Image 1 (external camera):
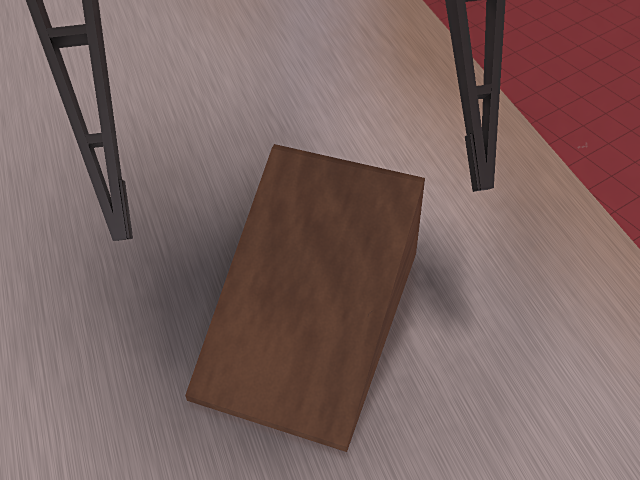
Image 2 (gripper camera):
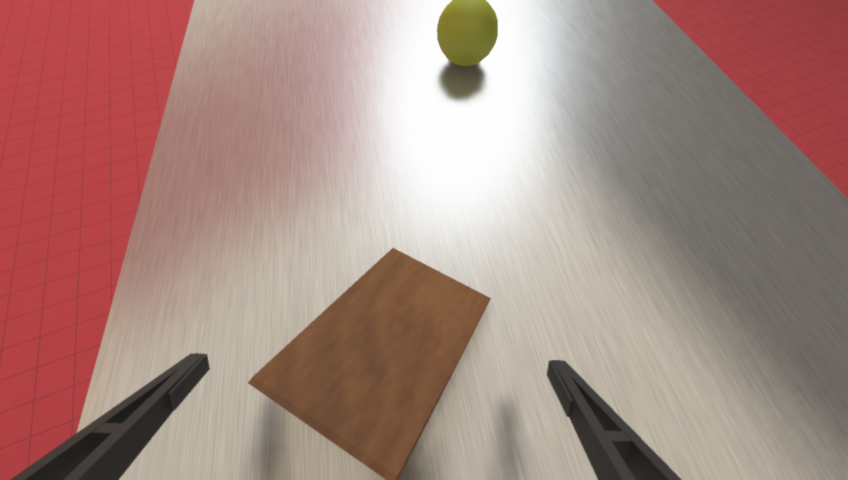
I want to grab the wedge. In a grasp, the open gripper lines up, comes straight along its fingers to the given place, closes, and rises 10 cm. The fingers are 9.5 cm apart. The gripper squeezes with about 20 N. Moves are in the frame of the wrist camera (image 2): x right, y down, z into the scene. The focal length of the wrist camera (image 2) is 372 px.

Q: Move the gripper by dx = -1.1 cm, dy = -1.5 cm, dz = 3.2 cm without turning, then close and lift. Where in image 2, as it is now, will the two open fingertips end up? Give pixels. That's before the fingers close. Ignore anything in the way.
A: (228, 292) and (488, 297)

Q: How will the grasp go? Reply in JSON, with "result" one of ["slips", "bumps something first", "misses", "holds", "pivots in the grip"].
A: {"result": "slips"}

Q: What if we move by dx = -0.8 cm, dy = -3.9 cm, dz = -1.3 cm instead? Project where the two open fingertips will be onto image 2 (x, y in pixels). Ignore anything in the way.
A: (146, 220) and (532, 229)

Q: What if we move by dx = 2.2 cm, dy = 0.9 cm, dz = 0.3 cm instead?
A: (291, 390) and (620, 396)
